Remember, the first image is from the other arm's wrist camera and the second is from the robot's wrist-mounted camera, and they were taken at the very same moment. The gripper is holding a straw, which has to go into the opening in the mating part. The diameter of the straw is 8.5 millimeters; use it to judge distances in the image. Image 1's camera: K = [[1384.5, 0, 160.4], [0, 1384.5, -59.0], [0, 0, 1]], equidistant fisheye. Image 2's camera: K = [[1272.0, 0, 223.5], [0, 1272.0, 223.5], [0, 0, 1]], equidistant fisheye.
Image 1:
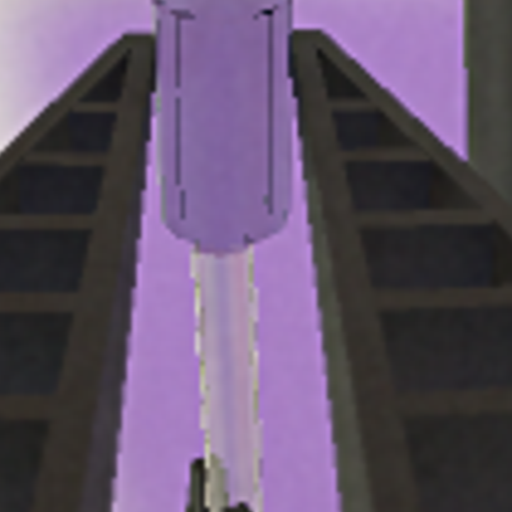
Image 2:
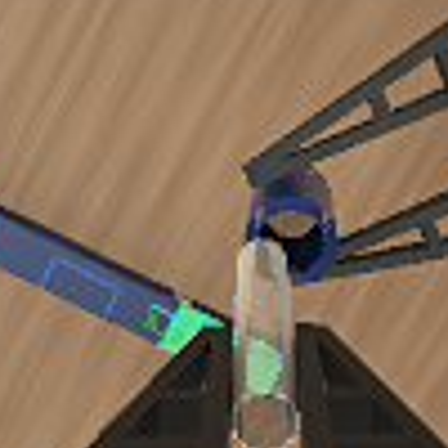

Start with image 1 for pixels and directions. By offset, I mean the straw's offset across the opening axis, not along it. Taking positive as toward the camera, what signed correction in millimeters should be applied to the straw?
+5 mm
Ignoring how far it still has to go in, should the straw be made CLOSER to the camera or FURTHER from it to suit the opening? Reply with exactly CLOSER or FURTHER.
CLOSER
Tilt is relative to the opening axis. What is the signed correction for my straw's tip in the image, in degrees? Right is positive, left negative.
2°
